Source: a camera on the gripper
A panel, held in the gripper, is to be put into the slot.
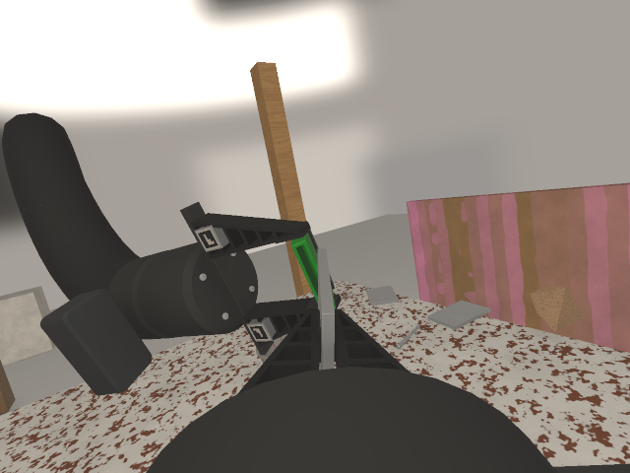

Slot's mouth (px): (314, 279)
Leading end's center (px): (321, 285)
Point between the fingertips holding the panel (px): (324, 322)
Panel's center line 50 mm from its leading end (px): (325, 339)
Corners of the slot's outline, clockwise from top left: (295, 247), (303, 244), (332, 308), (324, 311)
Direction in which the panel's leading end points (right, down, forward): [-0.04, -0.29, 0.95]
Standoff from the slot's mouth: 9.3 mm
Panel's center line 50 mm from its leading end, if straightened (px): (327, 339)
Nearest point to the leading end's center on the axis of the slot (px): (314, 286)
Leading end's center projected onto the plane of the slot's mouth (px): (320, 278)

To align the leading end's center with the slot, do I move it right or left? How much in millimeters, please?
Left, 3.9 mm

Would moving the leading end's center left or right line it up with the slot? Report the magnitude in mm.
Left, 3.9 mm

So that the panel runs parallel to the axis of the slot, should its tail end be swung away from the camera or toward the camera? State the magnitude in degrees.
0 degrees

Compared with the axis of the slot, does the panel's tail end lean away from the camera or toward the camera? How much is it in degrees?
0 degrees

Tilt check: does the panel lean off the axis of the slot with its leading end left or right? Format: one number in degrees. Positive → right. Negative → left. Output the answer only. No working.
1

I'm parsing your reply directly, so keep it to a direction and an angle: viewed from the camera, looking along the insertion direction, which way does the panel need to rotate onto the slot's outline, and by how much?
counterclockwise 22°
